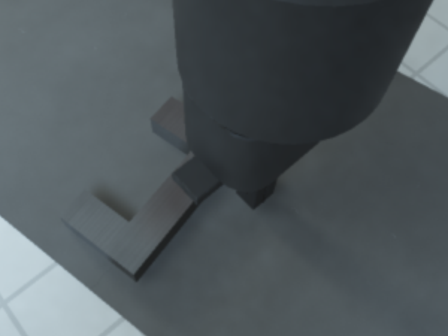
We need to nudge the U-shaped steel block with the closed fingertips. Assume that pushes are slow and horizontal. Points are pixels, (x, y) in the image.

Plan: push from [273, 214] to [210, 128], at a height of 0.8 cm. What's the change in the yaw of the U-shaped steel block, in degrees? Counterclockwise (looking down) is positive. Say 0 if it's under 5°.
24
